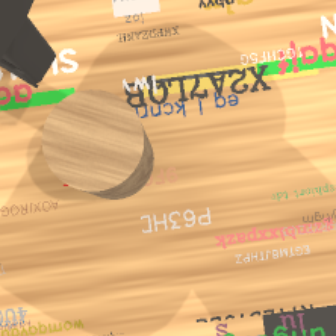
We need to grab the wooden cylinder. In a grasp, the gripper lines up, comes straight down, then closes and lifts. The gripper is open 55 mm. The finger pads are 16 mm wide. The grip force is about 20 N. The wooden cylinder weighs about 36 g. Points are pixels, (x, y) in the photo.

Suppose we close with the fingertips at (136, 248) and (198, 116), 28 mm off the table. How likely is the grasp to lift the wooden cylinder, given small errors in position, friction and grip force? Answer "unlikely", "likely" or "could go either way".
unlikely
